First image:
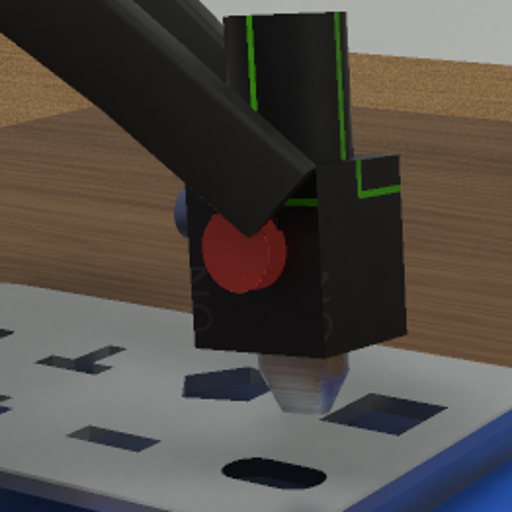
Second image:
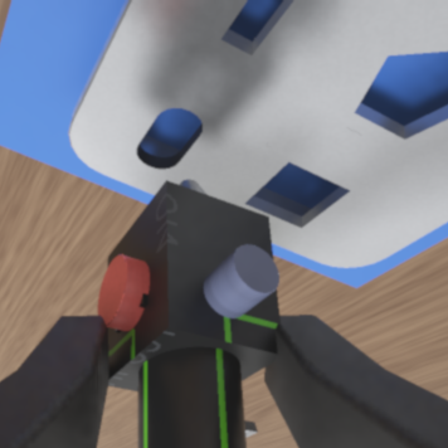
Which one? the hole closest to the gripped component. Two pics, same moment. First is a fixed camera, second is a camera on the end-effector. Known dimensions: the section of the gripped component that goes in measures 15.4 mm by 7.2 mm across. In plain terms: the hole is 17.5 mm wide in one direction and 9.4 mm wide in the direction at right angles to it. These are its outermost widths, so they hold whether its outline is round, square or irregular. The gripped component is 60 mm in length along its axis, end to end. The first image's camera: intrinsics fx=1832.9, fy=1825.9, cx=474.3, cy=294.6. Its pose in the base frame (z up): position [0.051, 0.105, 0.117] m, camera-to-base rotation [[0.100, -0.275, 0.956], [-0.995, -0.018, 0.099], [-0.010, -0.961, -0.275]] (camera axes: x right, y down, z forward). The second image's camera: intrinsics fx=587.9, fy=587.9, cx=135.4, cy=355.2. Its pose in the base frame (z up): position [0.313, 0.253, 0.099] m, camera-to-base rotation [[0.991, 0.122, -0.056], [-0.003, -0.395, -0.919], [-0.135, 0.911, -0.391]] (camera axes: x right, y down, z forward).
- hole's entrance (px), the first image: (273, 473)
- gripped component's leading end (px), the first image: (305, 411)
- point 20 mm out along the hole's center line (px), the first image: (268, 349)
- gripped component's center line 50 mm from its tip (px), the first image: (288, 84)
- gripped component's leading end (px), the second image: (182, 193)
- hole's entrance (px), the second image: (168, 140)
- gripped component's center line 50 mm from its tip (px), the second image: (190, 434)
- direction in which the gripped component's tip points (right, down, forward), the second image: [0.01, -0.90, 0.43]
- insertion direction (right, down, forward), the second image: [0.13, -0.91, 0.39]
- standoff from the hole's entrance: 8.8 mm
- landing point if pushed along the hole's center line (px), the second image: (187, 158)
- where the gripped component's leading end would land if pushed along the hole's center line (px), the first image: (307, 464)

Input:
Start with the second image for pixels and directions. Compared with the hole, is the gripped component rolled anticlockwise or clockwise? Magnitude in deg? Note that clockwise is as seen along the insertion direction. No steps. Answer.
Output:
clockwise, 1.4°

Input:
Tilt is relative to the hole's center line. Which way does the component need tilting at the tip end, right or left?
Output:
Right

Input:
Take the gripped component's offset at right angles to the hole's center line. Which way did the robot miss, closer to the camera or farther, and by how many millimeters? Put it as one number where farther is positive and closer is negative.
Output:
+4.3 mm

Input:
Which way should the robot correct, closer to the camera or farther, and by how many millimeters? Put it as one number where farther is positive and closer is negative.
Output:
-4.3 mm

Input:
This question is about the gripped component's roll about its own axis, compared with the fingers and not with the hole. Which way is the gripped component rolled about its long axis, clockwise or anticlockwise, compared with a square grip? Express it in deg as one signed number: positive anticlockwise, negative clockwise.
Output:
-27.2

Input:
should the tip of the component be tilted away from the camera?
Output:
no

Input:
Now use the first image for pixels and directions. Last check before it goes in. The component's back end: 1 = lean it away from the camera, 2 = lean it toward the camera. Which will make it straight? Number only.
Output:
2
